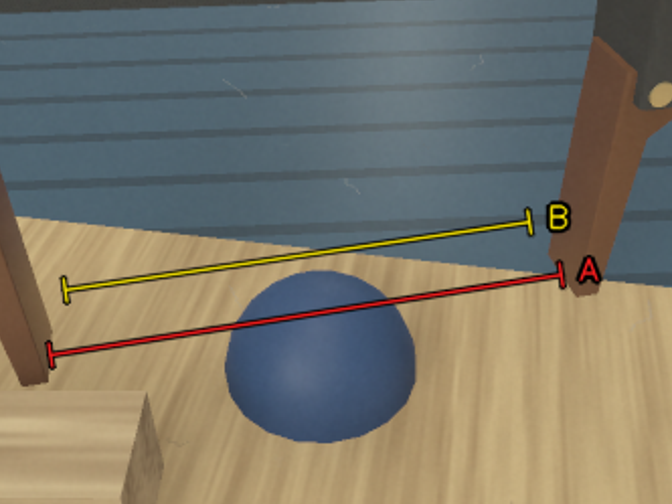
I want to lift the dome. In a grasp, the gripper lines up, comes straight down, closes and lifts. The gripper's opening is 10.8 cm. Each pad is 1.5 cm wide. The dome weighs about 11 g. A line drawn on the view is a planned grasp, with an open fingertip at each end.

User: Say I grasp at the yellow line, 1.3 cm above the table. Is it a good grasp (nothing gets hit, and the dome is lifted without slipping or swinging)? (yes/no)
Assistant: no
